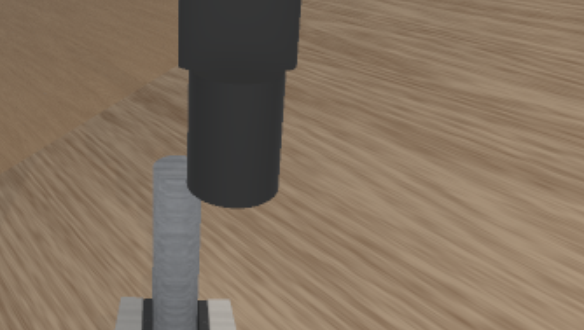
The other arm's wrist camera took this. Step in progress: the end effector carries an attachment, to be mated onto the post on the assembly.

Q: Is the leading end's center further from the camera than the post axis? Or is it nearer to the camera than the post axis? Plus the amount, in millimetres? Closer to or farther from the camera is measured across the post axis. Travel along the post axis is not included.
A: 17.7 mm nearer

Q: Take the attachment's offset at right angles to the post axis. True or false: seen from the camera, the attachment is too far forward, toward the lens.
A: True

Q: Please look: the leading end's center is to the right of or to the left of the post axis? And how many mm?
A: 11.1 mm right

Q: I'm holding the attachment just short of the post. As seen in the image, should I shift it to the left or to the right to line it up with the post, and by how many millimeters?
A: To the left, 11.1 mm

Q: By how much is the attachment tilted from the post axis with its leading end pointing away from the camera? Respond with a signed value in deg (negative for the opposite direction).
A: -3

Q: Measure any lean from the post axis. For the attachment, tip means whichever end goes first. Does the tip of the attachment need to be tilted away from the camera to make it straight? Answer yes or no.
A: yes

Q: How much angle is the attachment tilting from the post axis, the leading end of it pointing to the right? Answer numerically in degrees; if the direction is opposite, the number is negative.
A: 0
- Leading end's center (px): [232, 185]
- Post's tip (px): [177, 167]
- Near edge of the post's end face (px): [176, 181]
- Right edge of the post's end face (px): [202, 168]
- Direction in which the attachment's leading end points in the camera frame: [0.01, 0.94, 0.35]
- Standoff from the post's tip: 7.5 mm
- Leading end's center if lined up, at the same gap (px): [178, 137]
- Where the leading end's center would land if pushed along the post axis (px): [230, 218]
